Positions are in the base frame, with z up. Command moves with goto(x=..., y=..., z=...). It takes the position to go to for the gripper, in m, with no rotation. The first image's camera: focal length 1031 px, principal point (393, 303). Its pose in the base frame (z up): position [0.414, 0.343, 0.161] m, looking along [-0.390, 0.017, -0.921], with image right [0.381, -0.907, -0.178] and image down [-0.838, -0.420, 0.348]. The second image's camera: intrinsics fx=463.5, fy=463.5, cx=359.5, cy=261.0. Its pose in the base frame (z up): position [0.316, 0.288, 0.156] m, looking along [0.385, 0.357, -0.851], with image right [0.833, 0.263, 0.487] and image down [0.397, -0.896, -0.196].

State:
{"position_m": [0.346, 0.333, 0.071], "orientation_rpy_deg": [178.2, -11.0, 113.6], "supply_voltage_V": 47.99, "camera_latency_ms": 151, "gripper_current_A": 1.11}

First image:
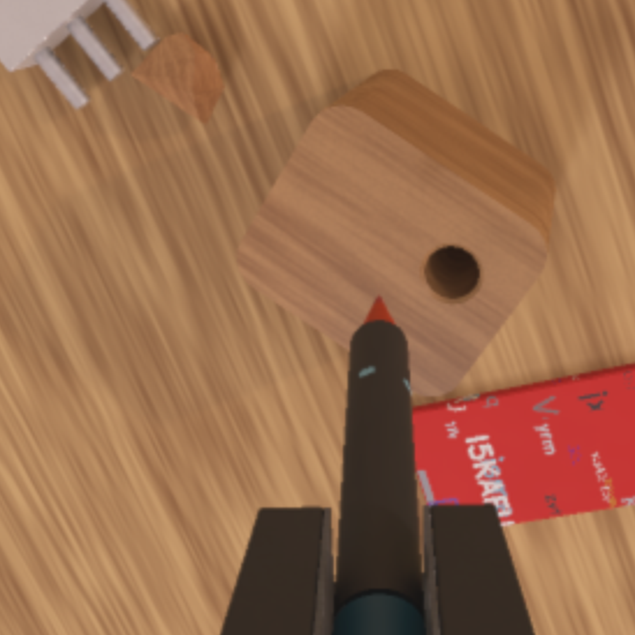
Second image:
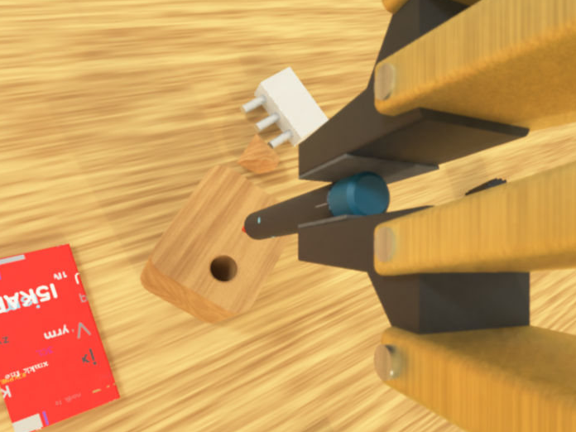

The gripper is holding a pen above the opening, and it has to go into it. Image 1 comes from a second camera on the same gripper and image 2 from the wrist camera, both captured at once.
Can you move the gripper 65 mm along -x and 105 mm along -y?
goto(x=0.281, y=0.228, z=0.071)
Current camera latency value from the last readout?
151 ms
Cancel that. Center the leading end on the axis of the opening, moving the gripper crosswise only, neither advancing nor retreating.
goto(x=0.348, y=0.323, z=0.071)
